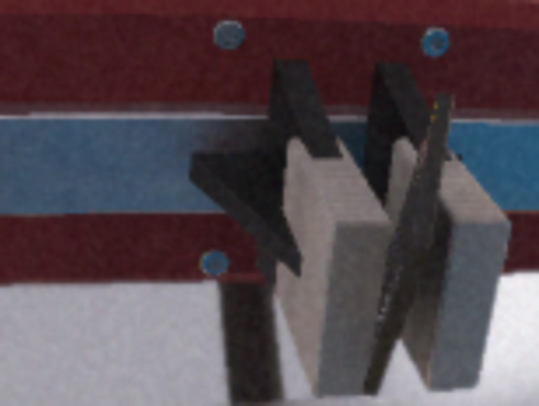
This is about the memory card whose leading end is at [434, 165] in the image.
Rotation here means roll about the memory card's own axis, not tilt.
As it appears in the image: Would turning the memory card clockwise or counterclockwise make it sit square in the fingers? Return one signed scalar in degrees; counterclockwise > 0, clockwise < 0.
20

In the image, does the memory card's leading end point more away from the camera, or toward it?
toward
